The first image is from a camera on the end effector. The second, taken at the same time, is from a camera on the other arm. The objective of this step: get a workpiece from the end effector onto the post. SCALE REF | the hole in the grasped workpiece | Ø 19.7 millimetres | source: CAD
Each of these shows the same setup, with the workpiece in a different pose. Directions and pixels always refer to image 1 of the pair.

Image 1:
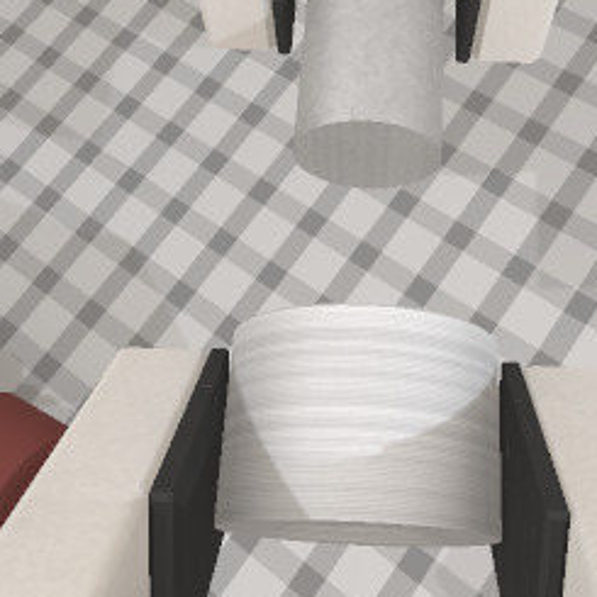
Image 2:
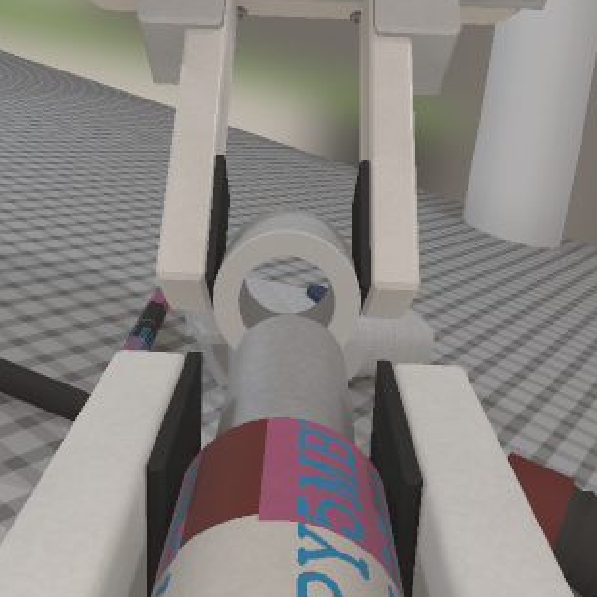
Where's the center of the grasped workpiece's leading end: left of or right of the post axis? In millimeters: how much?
right, 1.0 mm
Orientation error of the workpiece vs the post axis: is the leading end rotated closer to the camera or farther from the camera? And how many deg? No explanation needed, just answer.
closer, 1°
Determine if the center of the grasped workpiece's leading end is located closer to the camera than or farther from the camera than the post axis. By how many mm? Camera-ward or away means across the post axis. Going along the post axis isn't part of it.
closer, 2.6 mm
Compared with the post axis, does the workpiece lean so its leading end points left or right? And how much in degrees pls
left, 1°
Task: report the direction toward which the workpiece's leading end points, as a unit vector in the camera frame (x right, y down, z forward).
[0.05, -0.91, 0.42]
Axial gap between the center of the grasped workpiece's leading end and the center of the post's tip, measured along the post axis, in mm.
25.1 mm

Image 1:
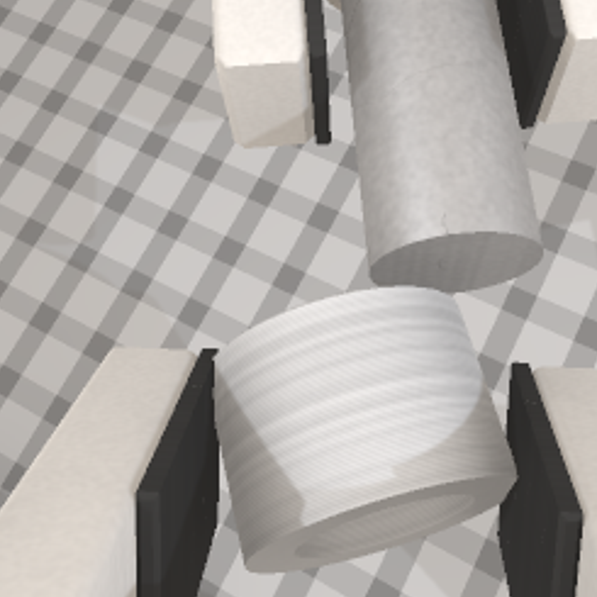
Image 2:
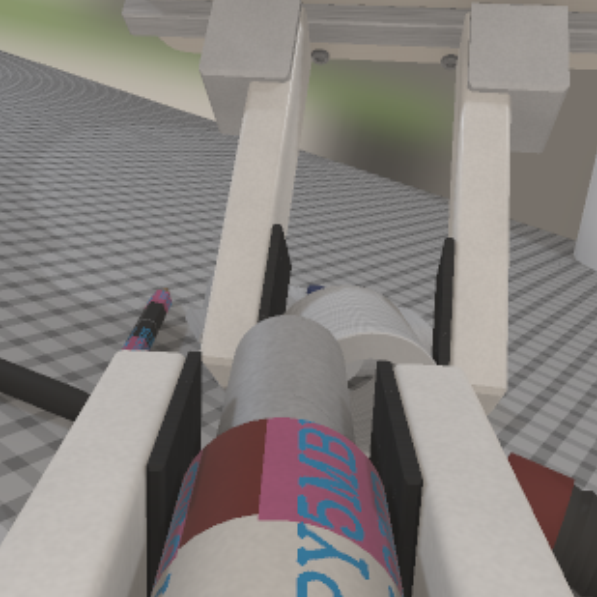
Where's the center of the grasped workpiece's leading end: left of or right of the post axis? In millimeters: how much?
left, 14.5 mm
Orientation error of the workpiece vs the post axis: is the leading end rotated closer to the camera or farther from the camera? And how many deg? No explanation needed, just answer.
farther, 4°
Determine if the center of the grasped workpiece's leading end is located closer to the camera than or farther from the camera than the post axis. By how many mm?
farther, 8.3 mm
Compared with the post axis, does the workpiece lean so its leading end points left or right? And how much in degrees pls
left, 11°
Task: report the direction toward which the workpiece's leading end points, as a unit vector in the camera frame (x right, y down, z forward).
[-0.27, -0.83, 0.49]
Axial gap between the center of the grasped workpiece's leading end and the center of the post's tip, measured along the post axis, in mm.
5.1 mm

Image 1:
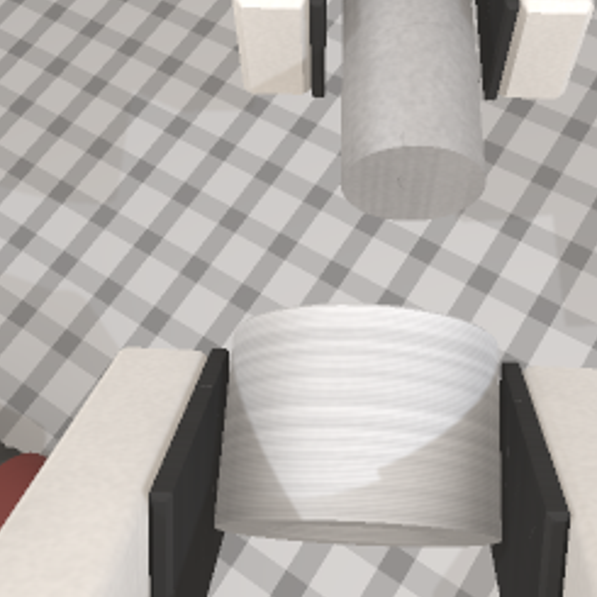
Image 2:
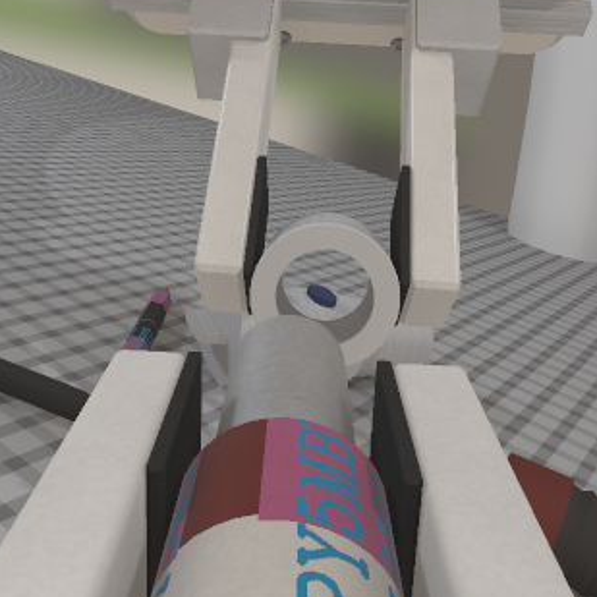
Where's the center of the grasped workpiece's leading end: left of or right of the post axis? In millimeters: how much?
left, 6.2 mm
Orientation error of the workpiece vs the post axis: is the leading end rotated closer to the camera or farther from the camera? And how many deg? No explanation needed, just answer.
closer, 6°
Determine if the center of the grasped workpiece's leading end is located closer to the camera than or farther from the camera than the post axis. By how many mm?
closer, 4.9 mm
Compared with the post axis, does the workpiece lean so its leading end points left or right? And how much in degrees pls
right, 3°
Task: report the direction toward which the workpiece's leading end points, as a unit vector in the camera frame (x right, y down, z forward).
[0.05, -0.91, 0.42]
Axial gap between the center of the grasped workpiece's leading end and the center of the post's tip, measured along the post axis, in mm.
23.7 mm

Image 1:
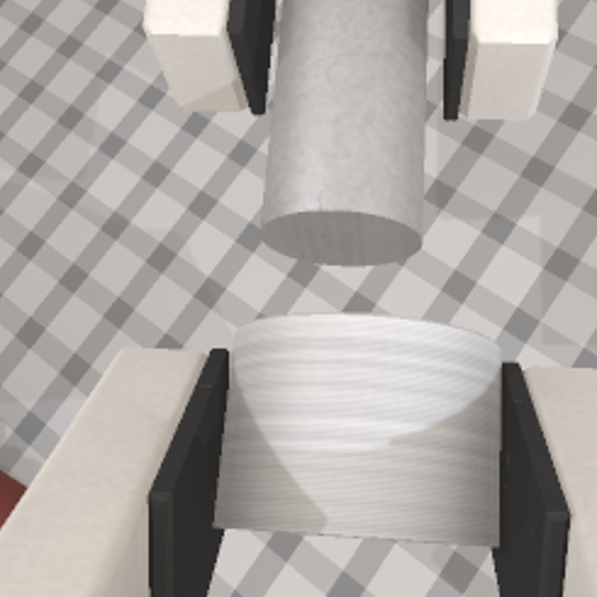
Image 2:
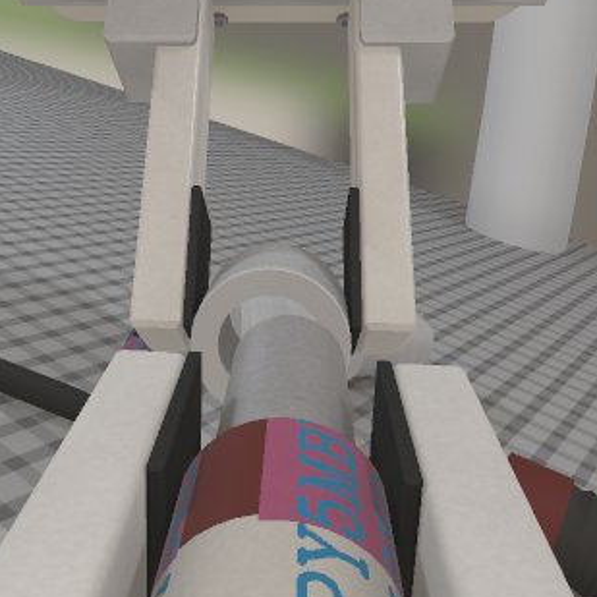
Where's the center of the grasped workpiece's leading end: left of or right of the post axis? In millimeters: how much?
right, 3.7 mm
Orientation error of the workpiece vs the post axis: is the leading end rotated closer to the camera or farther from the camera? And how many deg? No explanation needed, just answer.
closer, 3°
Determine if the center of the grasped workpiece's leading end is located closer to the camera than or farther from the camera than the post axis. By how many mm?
farther, 1.1 mm
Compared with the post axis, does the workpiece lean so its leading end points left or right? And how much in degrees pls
right, 1°
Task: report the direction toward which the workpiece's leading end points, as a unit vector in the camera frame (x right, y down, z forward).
[0.06, -0.93, 0.36]
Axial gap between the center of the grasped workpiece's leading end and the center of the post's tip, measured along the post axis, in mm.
11.7 mm

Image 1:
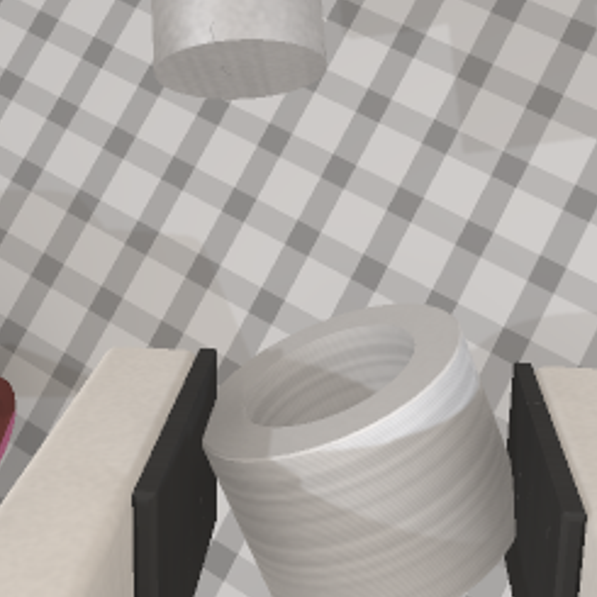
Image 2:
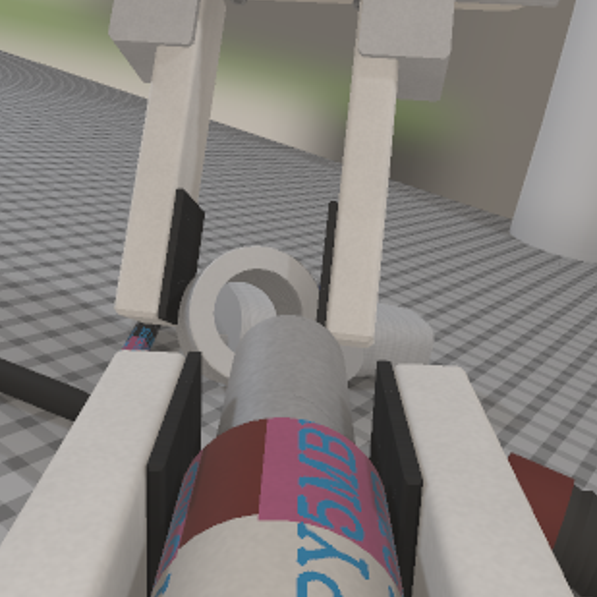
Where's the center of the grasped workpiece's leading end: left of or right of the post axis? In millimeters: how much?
right, 7.1 mm
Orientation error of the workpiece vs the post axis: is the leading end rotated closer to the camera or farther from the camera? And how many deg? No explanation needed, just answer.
closer, 26°
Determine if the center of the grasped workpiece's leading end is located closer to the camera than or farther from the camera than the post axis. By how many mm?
farther, 2.8 mm
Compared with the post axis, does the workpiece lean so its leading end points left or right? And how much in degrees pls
left, 18°
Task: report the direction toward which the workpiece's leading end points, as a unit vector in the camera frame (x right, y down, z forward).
[-0.35, -0.91, -0.24]
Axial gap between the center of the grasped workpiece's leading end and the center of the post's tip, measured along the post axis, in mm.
33.4 mm
